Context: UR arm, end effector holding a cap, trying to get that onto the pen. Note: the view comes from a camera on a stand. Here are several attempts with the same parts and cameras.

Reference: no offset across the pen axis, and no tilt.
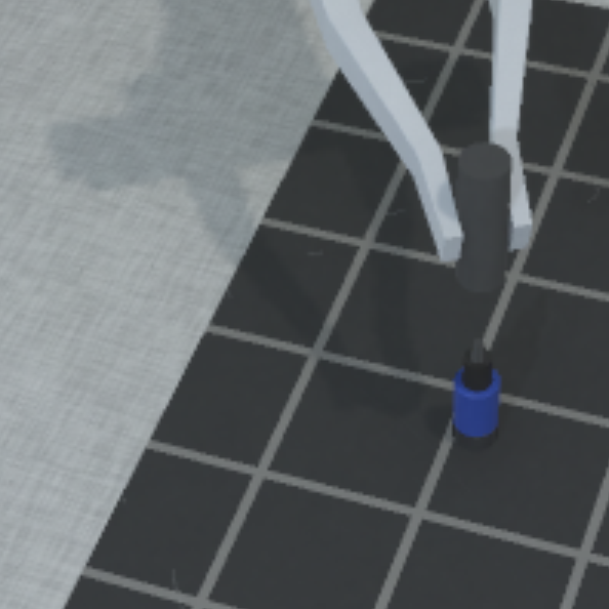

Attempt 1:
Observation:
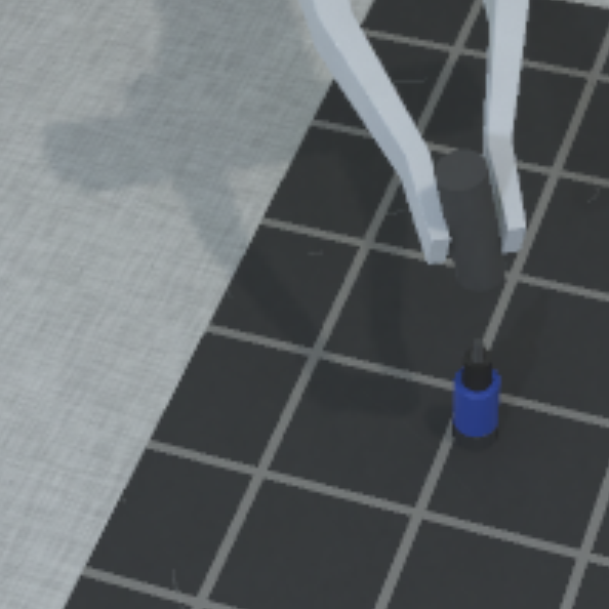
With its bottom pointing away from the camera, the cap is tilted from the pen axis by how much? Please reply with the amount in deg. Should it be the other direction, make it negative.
5.6
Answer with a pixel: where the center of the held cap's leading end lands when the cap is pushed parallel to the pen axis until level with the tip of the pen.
(478, 342)
